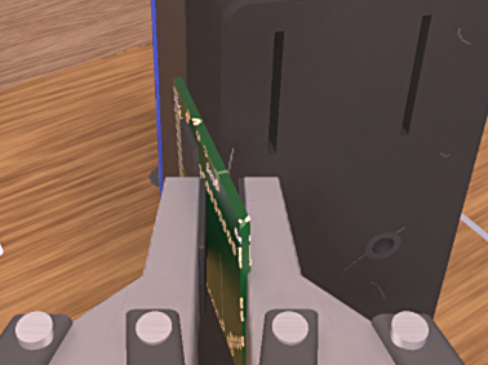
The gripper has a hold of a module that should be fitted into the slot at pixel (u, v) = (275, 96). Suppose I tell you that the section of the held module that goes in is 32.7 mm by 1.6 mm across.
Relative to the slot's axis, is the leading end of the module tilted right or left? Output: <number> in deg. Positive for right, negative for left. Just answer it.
-5
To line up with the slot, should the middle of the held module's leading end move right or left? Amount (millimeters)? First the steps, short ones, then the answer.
Leading end at (181, 149), slot at (275, 96)
Gap along the axis ≈ 13.1 mm
Pushed straight in, it lands at (170, 110)
Its miss has a component of 102.4 px left
Scale that way ≈ 4.66 px/mm
Offset = 102.4 / 4.66 = 22.0 mm
So: 22.0 mm right
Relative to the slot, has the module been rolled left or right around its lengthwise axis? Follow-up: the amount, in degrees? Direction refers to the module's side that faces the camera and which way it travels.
1 deg left
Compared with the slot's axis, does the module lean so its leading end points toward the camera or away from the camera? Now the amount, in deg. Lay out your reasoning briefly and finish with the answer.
If it were straight, the module would be seen about 42° from end-on
It's seen about 35° from end-on
Its tail end leans 42 - 35 = 7° toward the camera, so its leading end points away from the camera
So: 7 deg away
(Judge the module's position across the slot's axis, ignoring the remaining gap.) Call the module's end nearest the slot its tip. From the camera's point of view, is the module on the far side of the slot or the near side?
The near side
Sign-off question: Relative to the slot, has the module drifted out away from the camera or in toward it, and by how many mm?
In toward the camera, 6.8 mm
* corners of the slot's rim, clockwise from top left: (274, 32), (284, 31), (276, 154), (266, 155)
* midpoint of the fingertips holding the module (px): (222, 211)
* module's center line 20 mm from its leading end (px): (206, 211)
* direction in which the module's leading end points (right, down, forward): [-0.26, -0.42, 0.87]
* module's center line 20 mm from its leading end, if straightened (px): (202, 223)
